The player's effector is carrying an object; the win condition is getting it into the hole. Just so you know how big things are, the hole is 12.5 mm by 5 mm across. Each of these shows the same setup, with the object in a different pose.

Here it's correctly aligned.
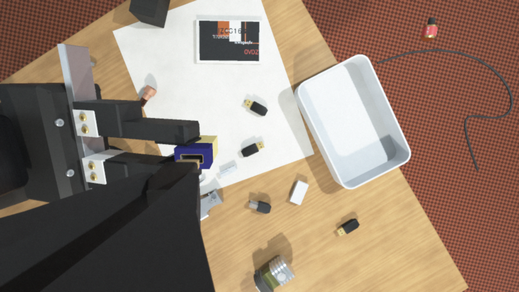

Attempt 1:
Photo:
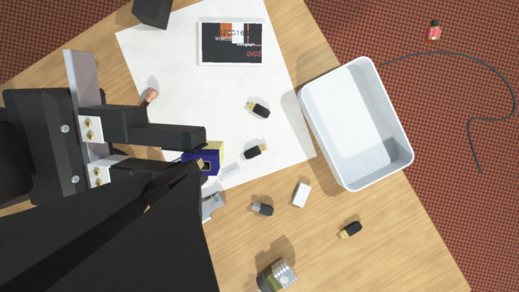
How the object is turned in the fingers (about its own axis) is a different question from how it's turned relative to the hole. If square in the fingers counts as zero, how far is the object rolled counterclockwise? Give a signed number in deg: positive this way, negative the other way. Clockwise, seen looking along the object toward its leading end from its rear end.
22

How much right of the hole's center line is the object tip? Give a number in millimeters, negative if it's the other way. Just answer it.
-1.8

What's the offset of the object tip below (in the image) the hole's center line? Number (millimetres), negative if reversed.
-2.4

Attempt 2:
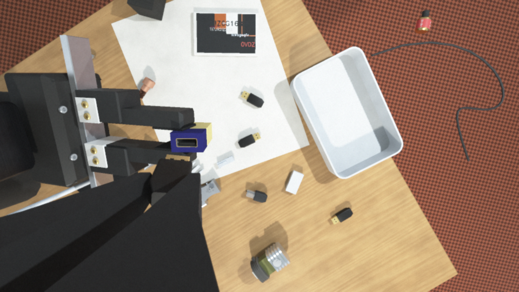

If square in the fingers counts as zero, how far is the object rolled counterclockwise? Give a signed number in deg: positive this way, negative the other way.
-10

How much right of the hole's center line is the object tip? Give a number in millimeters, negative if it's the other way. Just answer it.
0.7

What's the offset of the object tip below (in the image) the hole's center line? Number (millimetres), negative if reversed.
3.1
